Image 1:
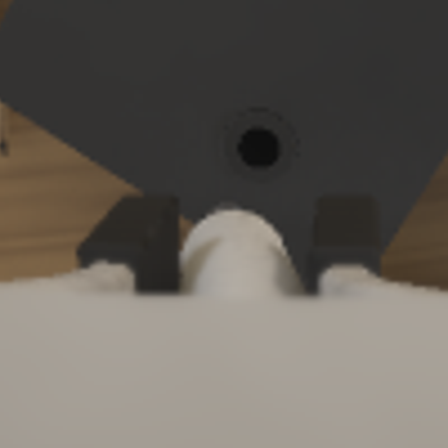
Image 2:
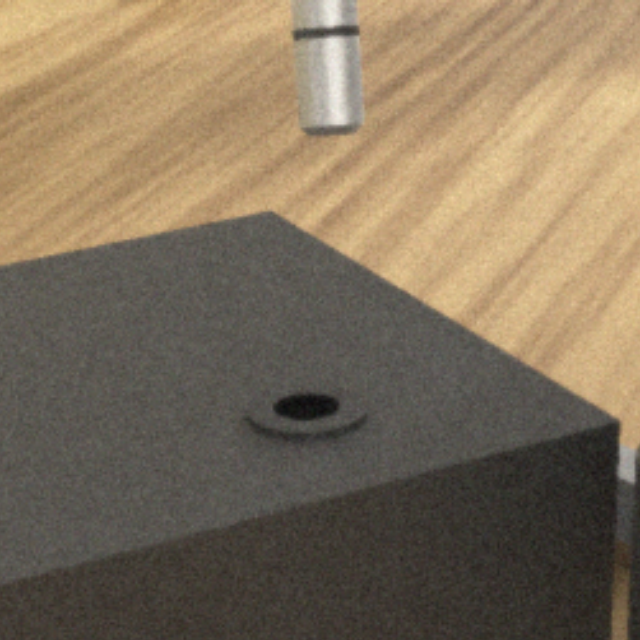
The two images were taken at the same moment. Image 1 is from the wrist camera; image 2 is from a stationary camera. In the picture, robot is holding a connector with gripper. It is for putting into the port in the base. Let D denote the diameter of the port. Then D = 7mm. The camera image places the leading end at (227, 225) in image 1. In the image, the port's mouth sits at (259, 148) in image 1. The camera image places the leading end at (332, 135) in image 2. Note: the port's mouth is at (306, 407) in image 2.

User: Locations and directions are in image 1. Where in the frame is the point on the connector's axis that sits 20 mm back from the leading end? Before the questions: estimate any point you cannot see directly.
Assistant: (231, 247)
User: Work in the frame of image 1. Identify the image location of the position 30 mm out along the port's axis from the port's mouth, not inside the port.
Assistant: (222, 202)
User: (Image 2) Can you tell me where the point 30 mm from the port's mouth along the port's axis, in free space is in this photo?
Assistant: (297, 122)
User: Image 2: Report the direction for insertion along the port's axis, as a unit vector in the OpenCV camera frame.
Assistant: [0.04, 0.87, 0.48]
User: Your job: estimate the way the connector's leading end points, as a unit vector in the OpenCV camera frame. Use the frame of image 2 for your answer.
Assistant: [0.07, 0.97, 0.22]
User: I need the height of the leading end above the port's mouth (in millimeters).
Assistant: 29.1
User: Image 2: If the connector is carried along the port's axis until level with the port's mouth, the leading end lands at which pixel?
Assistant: (339, 412)
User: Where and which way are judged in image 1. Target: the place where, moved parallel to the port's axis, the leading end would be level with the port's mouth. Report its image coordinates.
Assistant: (261, 169)
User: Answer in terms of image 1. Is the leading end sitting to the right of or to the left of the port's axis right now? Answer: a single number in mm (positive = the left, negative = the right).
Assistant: -0.4
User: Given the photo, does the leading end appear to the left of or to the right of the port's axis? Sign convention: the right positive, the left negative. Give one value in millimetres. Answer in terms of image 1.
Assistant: 0.4
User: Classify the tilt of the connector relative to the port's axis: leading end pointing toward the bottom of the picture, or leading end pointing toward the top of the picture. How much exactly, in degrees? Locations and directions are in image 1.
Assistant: 11° down
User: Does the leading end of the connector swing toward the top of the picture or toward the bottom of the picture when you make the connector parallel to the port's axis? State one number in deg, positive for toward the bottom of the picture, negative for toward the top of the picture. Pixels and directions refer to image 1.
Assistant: -11
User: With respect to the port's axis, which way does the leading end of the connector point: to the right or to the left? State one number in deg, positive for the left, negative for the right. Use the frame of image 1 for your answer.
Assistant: 13
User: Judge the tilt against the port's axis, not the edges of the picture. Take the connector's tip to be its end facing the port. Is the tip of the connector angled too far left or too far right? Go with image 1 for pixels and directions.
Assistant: Too far left
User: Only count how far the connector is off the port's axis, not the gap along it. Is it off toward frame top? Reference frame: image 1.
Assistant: No
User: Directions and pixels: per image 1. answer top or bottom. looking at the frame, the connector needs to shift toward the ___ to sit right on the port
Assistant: top
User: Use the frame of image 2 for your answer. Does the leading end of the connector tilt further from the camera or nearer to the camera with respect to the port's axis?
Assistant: Nearer
